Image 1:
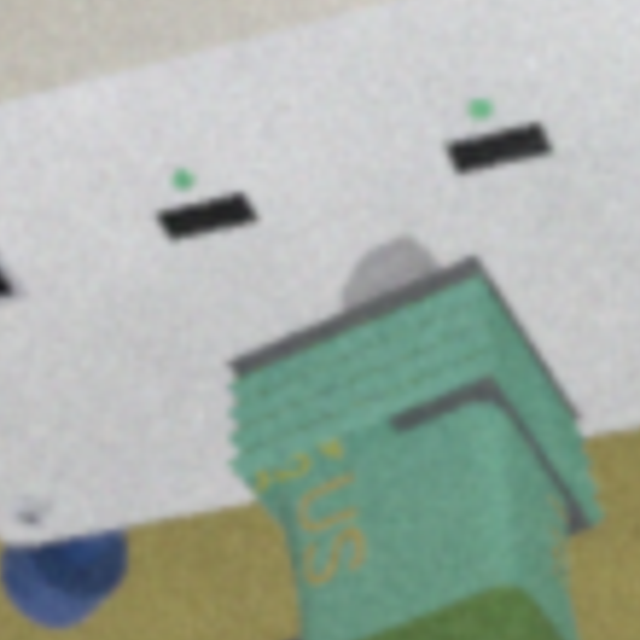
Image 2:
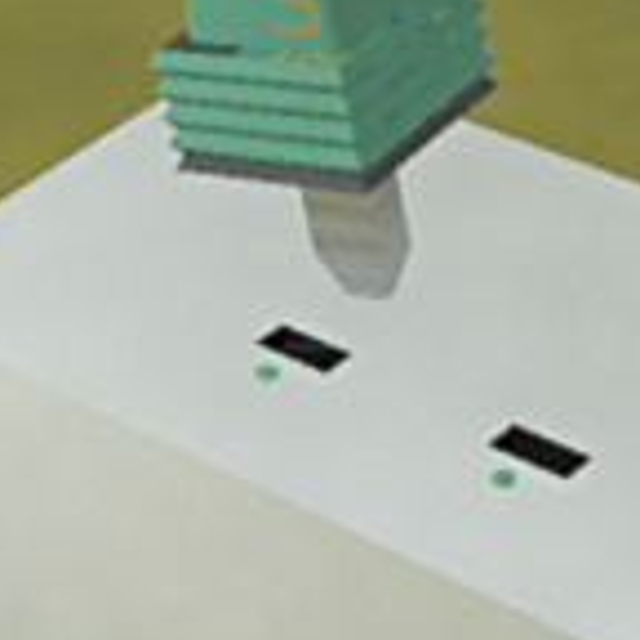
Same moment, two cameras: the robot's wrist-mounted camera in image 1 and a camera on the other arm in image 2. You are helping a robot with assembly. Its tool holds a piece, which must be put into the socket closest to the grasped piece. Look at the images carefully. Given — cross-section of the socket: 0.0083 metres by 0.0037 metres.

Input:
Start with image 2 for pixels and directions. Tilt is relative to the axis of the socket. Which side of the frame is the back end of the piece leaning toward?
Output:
Left
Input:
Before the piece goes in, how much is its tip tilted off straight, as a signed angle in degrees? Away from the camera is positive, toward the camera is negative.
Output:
-6.1°
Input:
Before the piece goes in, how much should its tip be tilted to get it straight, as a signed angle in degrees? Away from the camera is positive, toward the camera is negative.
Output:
+6.1°
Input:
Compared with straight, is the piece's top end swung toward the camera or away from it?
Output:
The top end is swung away from the camera.
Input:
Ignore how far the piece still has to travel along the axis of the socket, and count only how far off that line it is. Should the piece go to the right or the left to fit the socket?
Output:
It should go to the left.
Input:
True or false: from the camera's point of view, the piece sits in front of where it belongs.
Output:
True
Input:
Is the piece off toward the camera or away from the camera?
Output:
toward the camera
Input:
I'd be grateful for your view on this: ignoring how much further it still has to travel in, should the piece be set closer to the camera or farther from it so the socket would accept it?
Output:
farther
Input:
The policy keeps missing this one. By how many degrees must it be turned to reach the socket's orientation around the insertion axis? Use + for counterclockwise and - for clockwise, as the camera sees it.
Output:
-6.0°
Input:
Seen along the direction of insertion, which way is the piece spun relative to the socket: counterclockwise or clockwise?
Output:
It's spun counterclockwise.
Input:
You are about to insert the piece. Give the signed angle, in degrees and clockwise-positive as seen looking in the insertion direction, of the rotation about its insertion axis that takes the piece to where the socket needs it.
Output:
+6.0°
